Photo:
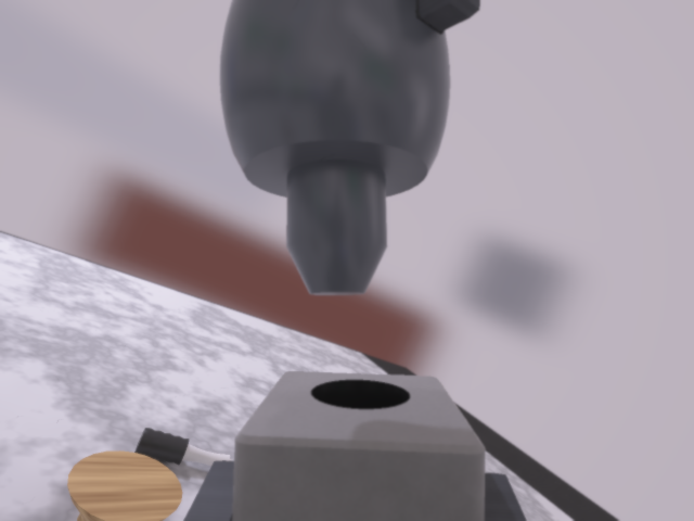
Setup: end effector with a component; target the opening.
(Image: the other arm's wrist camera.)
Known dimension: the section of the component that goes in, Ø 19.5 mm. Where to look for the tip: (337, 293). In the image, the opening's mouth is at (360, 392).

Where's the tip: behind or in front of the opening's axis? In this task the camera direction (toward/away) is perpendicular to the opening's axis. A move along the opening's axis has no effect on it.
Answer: In front

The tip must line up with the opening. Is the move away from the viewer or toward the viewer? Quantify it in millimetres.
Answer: 4.2 mm away

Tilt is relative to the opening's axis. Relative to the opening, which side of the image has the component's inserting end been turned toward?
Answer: Right

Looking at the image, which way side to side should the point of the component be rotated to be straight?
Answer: Left

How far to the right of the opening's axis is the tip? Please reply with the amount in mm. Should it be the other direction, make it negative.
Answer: -5.0

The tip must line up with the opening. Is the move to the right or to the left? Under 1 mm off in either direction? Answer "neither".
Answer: Right

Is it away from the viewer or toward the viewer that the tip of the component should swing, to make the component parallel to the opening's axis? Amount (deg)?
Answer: 7 deg away

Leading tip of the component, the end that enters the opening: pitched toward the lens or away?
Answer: Toward the lens
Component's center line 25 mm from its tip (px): (336, 168)
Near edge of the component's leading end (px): (336, 292)
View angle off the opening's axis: 73 deg
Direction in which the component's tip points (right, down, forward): [0.01, 0.99, -0.14]
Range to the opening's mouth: 8.8 cm
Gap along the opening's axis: 19.9 mm
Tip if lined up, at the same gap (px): (363, 293)
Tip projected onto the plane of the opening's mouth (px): (334, 398)
